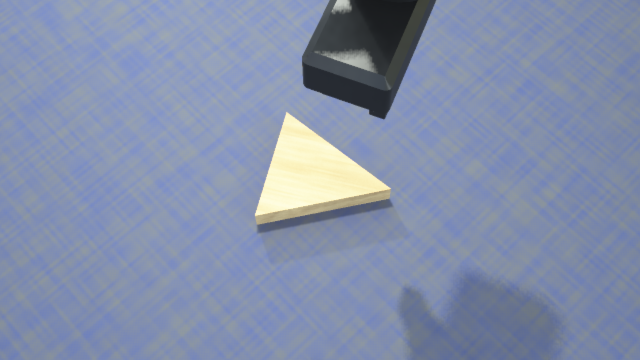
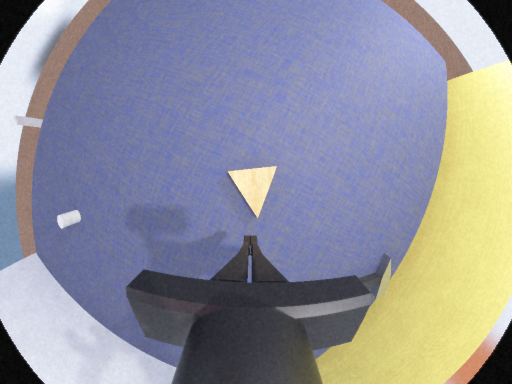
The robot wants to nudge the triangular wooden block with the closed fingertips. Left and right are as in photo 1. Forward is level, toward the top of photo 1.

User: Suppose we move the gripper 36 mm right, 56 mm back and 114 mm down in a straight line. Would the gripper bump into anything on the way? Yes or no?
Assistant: No
